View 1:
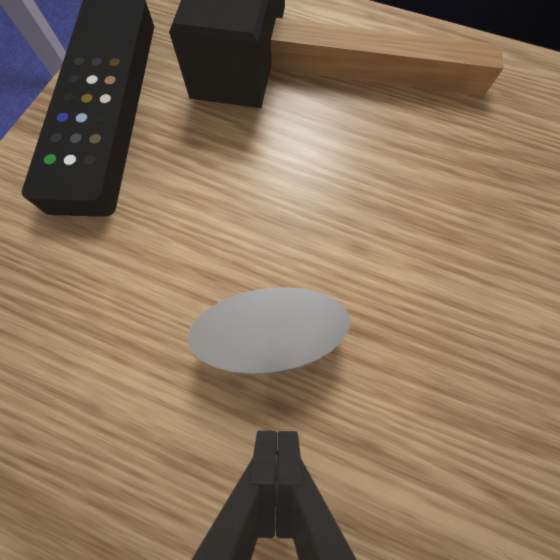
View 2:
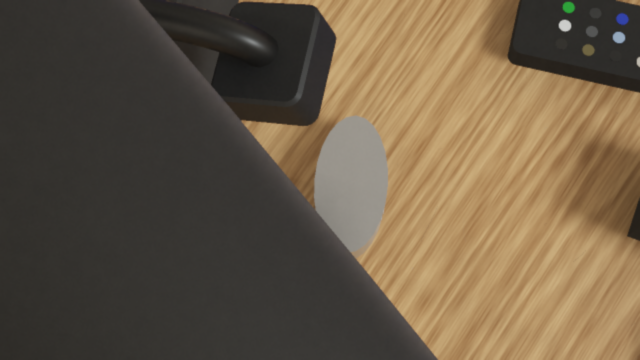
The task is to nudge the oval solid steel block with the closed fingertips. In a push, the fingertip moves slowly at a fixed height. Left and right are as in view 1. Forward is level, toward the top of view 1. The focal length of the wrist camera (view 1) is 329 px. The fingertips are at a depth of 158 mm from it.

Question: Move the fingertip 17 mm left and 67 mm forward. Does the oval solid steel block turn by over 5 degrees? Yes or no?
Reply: Yes

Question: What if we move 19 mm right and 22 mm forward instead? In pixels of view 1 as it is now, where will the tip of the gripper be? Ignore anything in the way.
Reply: (314, 401)

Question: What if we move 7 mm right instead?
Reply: (291, 451)

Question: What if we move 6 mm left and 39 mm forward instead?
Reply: (265, 366)

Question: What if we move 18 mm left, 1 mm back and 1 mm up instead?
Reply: (239, 453)

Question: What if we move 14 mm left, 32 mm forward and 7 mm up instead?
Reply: (247, 382)
